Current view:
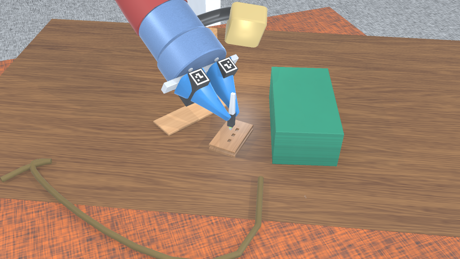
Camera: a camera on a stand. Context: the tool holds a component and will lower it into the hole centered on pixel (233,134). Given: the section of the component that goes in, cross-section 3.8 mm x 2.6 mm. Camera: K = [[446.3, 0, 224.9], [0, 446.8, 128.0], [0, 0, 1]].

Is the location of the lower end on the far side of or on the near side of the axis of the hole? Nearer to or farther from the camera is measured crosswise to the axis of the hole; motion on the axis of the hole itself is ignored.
far side
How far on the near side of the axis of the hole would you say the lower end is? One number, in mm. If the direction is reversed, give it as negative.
-5.0
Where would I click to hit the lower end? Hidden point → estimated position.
(230, 129)
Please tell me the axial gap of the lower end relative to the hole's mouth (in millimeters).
2.6
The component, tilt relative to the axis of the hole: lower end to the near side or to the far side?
near side
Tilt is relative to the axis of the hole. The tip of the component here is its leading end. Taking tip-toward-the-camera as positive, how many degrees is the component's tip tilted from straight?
7.2 degrees
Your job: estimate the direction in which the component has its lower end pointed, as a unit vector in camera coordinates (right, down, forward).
[-0.05, 0.84, 0.53]
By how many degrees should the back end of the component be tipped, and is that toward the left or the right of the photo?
2.3°, toward the left.
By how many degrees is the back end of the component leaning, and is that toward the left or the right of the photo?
2.3°, toward the right.
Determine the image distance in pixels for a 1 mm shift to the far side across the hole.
0.6
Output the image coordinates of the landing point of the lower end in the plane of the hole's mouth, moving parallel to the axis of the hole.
(230, 131)
